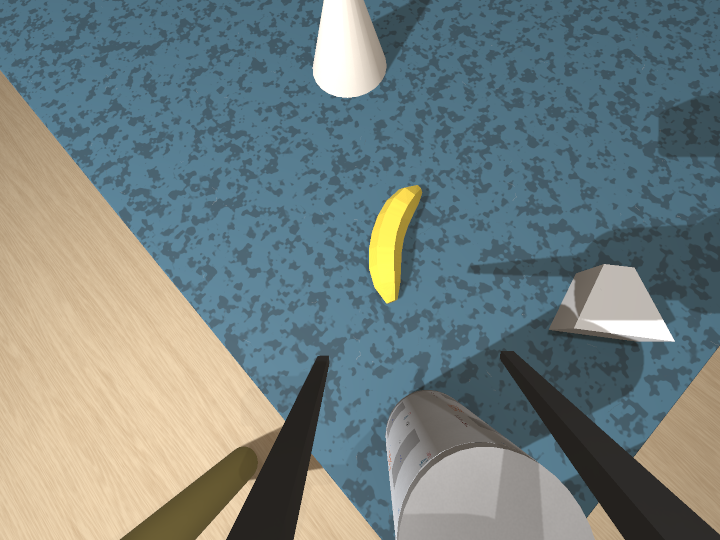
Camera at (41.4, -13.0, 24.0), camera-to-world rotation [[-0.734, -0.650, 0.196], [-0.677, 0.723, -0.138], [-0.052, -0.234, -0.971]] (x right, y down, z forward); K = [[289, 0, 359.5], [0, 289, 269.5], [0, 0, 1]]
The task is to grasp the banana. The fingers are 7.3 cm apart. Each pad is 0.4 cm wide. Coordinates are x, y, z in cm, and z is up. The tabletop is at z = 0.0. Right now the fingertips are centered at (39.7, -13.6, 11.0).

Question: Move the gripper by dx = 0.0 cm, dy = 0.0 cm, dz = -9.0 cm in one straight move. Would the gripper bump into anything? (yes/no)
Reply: yes

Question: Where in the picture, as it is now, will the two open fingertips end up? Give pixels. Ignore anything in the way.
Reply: (348, 351) and (448, 348)

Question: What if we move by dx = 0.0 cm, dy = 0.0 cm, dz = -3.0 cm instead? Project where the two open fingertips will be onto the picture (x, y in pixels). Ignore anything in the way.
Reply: (337, 355) and (476, 351)

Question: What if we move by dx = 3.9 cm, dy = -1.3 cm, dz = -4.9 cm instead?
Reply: (312, 294) and (428, 289)

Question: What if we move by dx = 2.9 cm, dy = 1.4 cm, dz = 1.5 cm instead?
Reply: (246, 336) and (431, 330)

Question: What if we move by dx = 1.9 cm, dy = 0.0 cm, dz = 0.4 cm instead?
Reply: (295, 327) and (466, 322)
